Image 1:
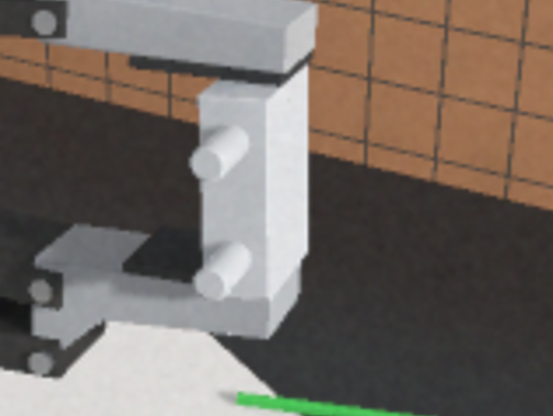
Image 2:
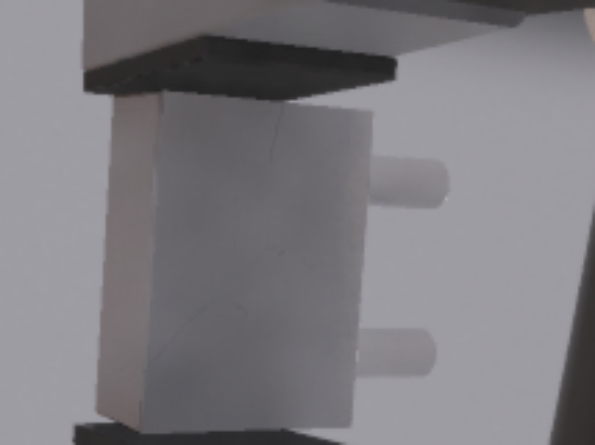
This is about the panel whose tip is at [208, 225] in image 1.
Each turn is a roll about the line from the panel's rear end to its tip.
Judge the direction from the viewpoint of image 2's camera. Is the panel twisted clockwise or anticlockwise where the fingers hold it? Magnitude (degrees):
4 degrees clockwise

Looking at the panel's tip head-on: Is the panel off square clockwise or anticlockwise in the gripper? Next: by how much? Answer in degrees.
4 degrees anticlockwise

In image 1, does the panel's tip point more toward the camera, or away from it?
toward
